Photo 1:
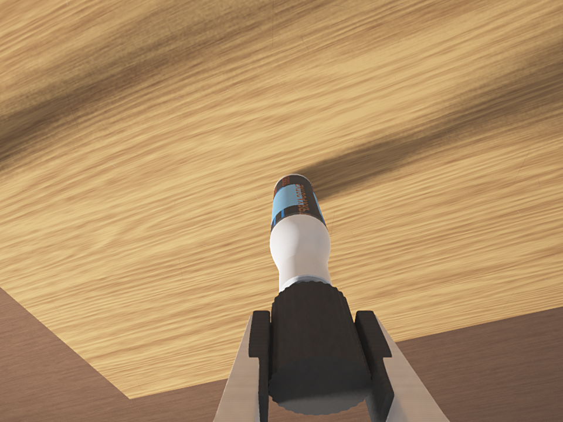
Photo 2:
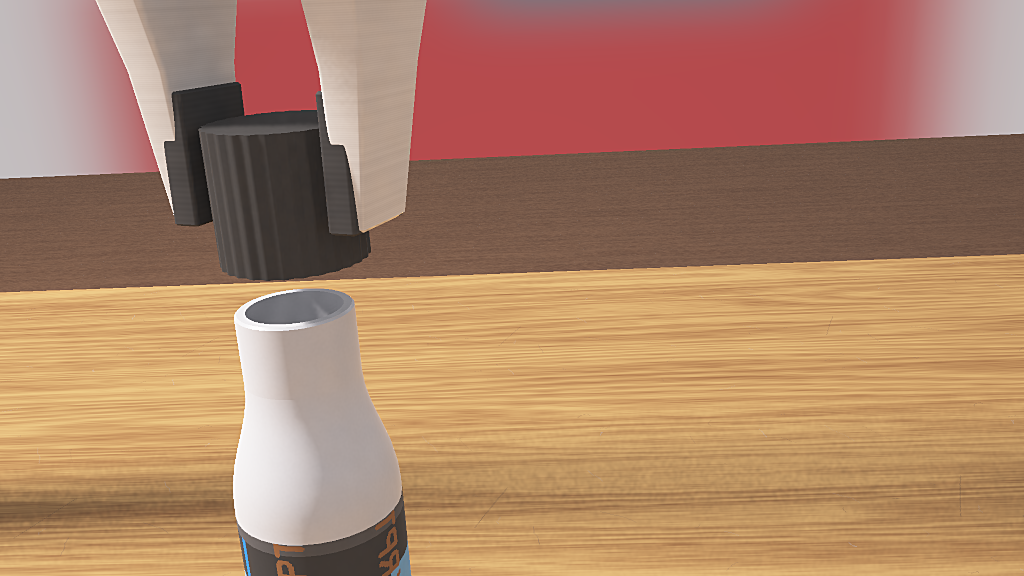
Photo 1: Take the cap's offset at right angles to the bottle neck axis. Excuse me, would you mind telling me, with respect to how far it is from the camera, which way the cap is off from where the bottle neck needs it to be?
Too near the camera

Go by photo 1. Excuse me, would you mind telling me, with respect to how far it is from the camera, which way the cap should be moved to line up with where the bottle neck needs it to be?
Farther from the camera

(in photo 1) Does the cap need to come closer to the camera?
No.
